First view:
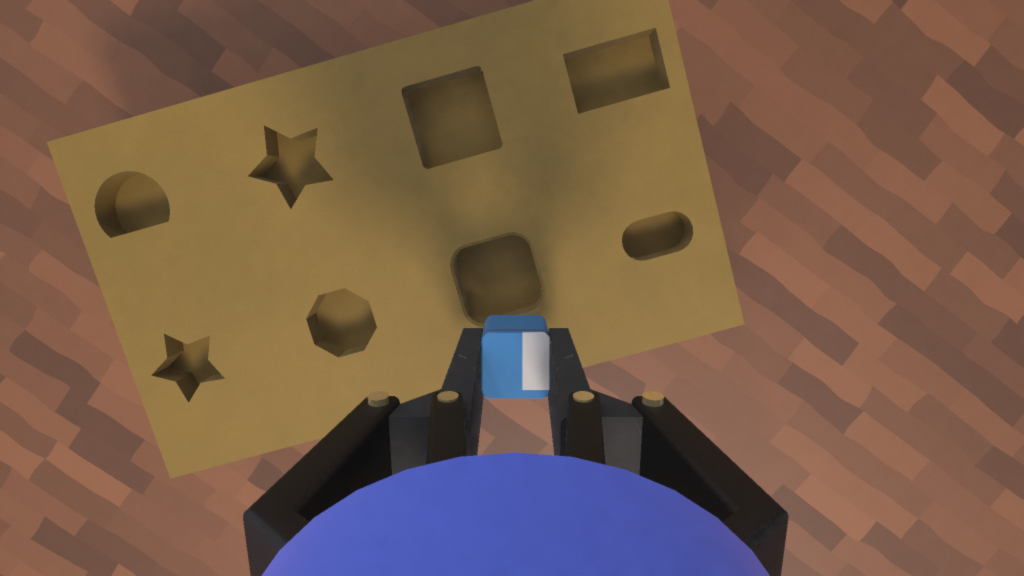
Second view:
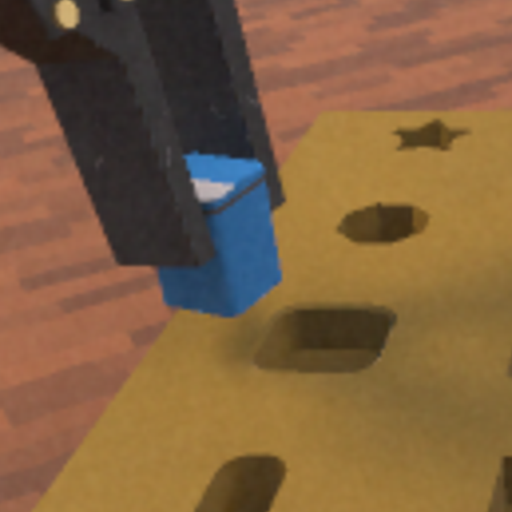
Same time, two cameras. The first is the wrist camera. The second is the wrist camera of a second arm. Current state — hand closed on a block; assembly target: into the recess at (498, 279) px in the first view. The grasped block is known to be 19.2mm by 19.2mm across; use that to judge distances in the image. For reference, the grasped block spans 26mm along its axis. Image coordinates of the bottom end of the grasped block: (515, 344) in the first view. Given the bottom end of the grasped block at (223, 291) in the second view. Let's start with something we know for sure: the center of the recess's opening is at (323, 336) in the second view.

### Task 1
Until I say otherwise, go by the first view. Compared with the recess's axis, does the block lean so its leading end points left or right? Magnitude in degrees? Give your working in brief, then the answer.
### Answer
Leading end at (515, 344)
20 mm back along its center line: (515, 360)
If it were straight, that would be at (515, 360)
The difference has a component of 0.0 px left
At about 3.48 px/mm, that's 0.0 / 3.48 = 0.0 mm
Its back end leans asin(0.0 / 20) = 0° that way
Answer: 0°
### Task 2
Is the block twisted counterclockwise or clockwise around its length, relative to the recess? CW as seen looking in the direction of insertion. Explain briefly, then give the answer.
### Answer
Across its leading end, its midline runs from (485, 344) to (545, 344)
Matched to the recess, that would run from (486, 352) to (544, 336)
So it's rolled about 16° clockwise
Answer: clockwise
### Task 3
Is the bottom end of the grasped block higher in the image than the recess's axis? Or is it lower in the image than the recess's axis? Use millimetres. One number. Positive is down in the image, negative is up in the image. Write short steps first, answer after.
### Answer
Leading end at (515, 344), recess at (498, 279)
Gap along the axis ≈ 10.4 mm
Pushed straight in, it lands at (515, 337)
Its miss has a component of 57.0 px down in the image
Scale that way ≈ 2.97 px/mm
Offset = 57.0 / 2.97 = 19.2 mm
Answer: 19.2
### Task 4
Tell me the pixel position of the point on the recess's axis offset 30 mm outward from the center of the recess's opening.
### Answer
(495, 294)
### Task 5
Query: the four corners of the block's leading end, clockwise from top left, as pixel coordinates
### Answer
(485, 314), (546, 314), (545, 373), (485, 373)
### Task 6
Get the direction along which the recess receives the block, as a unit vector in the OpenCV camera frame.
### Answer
[0.00, -0.13, 0.99]
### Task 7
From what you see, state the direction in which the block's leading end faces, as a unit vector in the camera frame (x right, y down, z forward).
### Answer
[0.00, -0.13, 0.99]
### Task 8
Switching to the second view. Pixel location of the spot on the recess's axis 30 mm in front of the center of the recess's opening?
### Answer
(302, 204)
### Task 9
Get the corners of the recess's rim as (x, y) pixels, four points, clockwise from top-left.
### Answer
(282, 304), (398, 307), (368, 372), (244, 367)
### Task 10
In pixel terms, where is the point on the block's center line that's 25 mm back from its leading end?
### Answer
(201, 178)
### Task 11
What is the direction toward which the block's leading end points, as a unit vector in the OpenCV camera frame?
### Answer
[0.08, 0.80, 0.59]
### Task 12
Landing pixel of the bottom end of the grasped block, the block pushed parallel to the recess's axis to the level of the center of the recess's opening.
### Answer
(232, 334)
